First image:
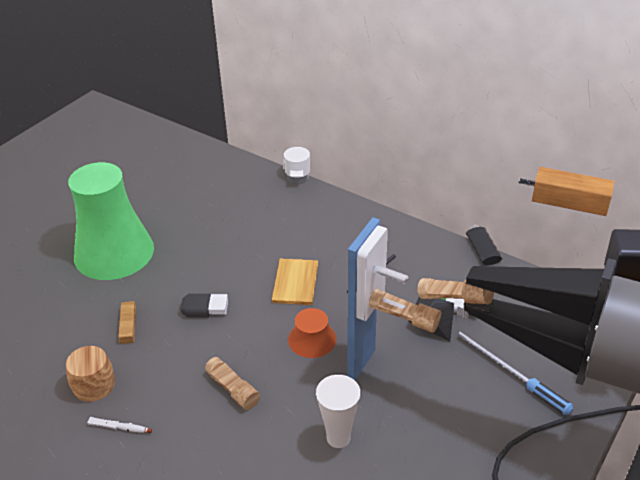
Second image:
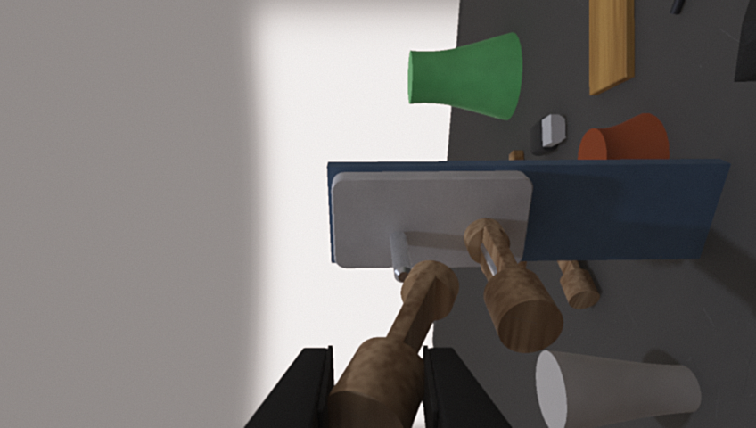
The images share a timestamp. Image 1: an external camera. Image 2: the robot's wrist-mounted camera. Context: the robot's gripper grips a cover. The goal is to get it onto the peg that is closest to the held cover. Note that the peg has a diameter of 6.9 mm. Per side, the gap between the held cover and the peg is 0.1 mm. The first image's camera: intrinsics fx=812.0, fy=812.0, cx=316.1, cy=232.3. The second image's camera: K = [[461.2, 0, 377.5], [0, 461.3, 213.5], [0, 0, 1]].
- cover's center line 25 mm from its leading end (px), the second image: [410, 328]
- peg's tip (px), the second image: [403, 277]
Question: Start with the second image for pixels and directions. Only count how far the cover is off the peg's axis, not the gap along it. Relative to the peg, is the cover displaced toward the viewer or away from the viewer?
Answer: Toward the viewer
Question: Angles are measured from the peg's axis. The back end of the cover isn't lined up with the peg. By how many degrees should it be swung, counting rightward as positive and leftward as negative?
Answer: +22°
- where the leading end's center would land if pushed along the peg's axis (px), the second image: [429, 263]
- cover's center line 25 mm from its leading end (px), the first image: [449, 289]
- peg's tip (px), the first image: [407, 280]
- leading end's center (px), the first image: [422, 288]
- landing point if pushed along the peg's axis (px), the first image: [409, 283]
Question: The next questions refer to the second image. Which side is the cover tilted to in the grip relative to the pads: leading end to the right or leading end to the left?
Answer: right
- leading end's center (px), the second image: [433, 282]
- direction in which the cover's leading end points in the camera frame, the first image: [-0.79, 0.00, 0.61]
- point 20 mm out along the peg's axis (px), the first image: [429, 288]
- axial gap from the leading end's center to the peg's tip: 11.9 mm
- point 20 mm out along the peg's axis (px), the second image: [408, 311]
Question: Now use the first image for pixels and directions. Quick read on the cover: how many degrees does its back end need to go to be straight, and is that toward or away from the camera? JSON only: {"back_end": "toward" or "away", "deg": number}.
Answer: {"back_end": "away", "deg": 17}
